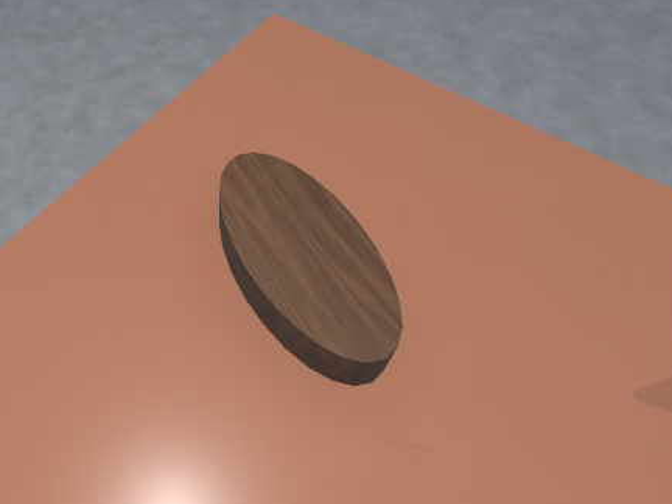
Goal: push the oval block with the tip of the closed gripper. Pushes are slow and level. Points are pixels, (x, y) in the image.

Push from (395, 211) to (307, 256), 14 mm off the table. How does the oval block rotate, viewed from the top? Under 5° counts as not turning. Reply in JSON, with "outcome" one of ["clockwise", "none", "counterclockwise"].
{"outcome": "none"}
